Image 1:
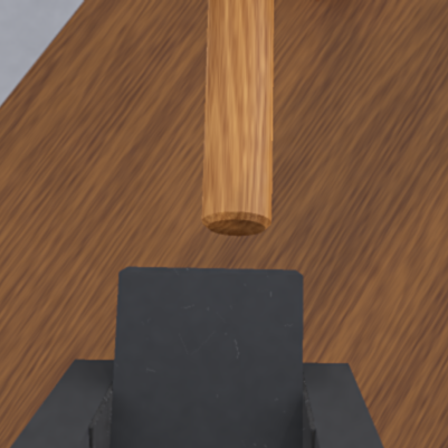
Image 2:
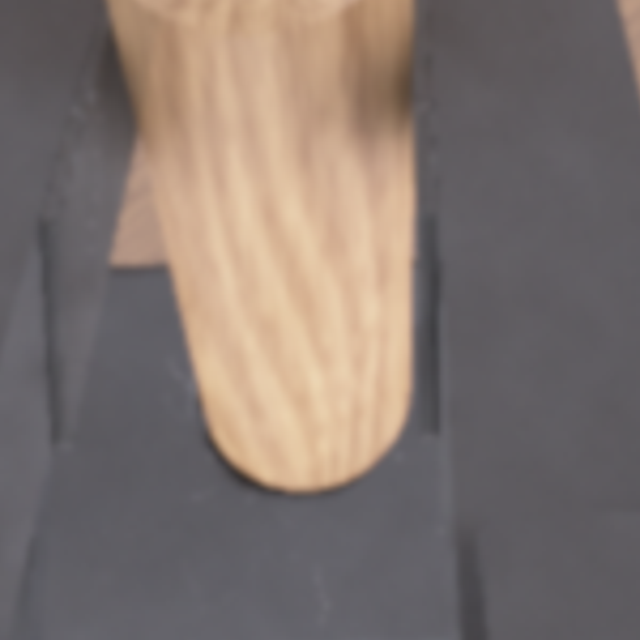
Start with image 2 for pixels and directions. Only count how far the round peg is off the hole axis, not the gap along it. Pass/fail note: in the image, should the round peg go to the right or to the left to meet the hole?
To the left
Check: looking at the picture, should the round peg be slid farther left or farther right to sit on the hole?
Farther left
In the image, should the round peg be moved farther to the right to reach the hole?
No
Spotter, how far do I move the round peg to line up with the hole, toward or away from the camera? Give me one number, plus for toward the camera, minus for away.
-4.7 mm
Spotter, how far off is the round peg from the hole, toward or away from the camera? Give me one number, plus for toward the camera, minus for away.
+4.7 mm
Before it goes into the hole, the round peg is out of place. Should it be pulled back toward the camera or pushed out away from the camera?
Pushed out
